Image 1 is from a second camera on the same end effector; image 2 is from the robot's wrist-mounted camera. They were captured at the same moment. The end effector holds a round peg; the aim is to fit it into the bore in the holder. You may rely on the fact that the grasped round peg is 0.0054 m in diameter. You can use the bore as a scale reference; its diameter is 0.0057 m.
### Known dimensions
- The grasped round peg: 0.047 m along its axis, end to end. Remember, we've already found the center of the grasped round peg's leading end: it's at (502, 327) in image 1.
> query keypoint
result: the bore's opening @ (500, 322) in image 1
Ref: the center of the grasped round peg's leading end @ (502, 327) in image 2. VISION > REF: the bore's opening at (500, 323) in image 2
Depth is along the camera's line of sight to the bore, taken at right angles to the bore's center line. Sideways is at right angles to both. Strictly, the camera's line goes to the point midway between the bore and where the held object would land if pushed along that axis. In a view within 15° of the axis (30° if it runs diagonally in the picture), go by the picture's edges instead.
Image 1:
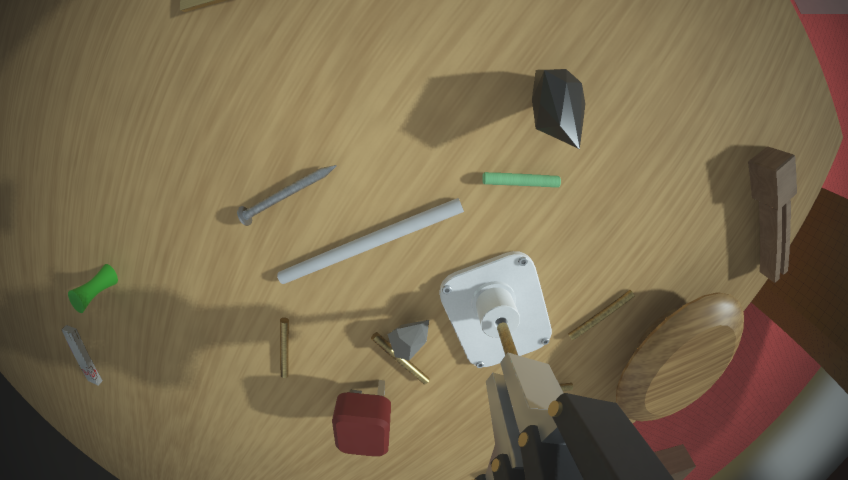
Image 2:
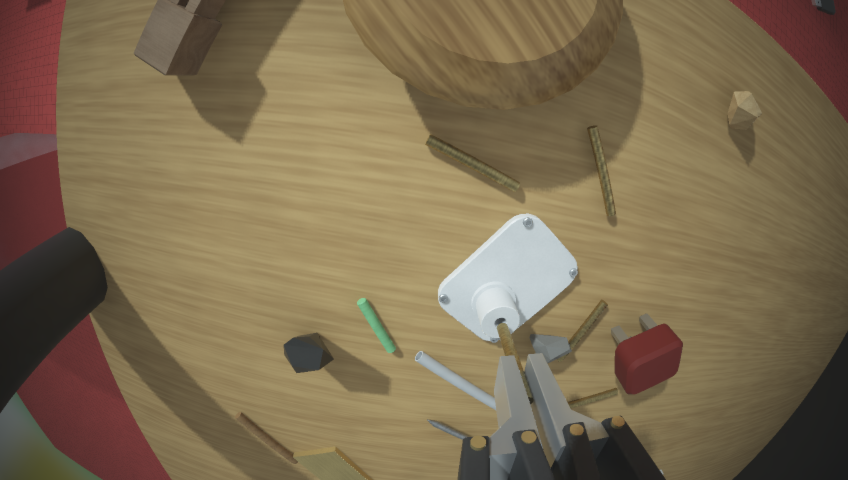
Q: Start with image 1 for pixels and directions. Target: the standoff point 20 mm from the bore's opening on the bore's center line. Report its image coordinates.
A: (509, 349)

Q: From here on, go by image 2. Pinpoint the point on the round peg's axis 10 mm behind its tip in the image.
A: (506, 340)

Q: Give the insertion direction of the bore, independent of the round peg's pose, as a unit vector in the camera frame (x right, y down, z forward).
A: [-0.01, -0.38, 0.92]

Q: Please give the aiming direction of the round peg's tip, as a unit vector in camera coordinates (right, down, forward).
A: [-0.01, -0.38, 0.92]

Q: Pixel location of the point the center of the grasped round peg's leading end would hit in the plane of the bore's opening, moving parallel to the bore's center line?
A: (500, 323)

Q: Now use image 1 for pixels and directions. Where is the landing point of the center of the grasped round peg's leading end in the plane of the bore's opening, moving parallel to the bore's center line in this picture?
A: (500, 322)

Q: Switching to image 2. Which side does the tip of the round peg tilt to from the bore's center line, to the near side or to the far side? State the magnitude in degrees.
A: 0°

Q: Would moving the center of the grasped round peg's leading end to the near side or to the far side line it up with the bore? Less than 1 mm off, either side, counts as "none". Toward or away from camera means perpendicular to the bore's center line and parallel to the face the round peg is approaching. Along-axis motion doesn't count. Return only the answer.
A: none

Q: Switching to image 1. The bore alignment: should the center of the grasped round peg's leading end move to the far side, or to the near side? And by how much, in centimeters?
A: 0.00 cm
